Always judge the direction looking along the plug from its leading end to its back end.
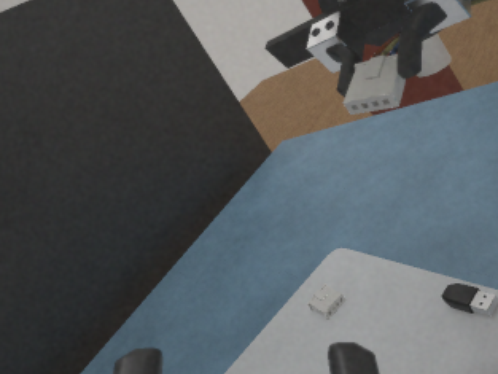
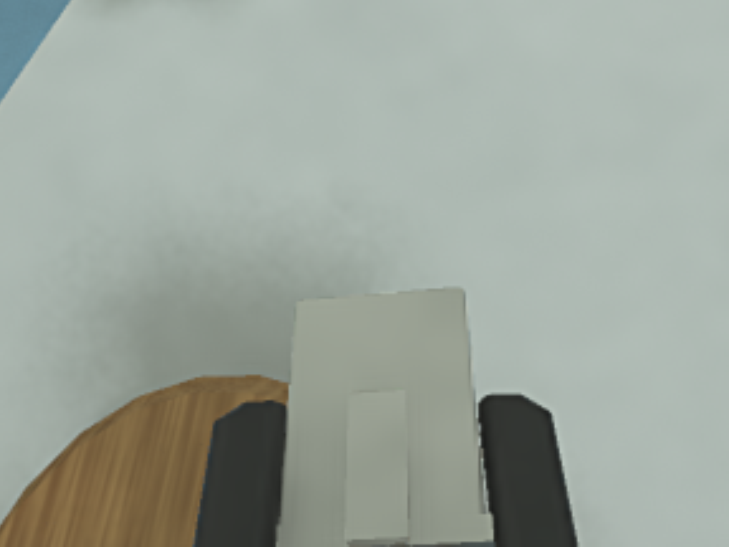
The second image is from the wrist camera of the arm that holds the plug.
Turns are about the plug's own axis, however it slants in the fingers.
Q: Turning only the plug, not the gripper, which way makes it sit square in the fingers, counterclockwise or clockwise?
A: Counterclockwise
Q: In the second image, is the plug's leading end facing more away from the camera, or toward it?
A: Away
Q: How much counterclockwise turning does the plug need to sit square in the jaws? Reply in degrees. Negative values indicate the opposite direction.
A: 8
